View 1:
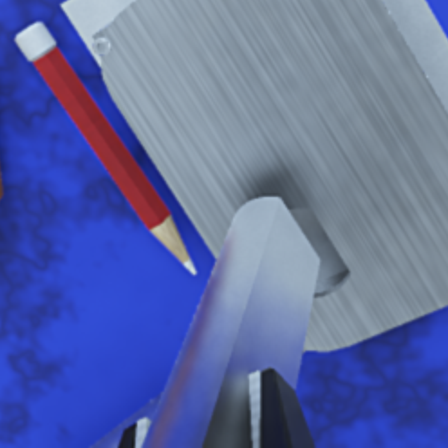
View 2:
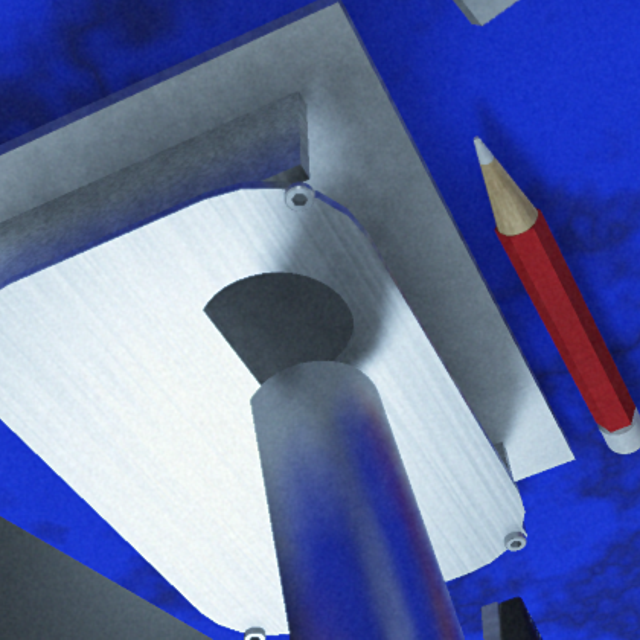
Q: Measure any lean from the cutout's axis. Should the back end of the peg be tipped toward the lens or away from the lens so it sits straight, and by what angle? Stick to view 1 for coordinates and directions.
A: Toward the lens, 7°

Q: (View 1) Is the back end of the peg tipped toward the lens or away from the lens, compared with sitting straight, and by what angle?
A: Away from the lens, 7°

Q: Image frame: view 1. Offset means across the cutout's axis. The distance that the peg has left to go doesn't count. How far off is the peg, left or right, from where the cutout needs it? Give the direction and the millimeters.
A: 6.7 mm left

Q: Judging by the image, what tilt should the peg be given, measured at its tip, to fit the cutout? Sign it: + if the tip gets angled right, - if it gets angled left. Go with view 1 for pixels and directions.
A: -7°

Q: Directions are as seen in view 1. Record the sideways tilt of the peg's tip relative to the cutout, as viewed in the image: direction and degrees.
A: Right, 7°

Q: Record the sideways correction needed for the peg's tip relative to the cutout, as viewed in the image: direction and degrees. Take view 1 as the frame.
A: Left, 7°

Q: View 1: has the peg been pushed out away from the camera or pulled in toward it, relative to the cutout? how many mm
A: pulled in toward the camera, 9.4 mm
